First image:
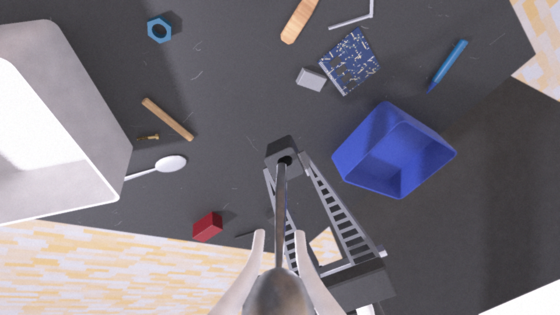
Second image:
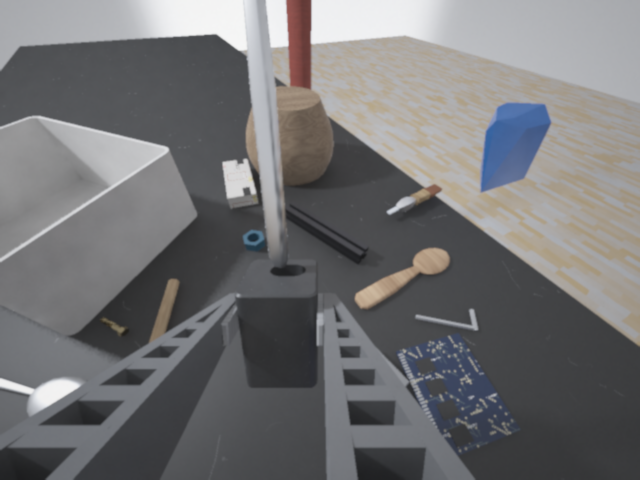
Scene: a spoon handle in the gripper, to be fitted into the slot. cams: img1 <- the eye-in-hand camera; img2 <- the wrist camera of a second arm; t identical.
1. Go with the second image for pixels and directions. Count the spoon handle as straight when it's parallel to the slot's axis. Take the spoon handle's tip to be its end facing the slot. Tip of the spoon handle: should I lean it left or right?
Left.

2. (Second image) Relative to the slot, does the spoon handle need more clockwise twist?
No.

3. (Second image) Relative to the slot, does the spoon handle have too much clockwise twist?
Yes.

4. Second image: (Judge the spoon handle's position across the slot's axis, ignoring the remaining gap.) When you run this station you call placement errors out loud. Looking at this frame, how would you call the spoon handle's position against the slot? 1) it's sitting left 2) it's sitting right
1

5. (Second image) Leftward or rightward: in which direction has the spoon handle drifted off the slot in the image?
Leftward

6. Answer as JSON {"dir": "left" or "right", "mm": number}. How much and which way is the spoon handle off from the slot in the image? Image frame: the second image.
{"dir": "left", "mm": 3}
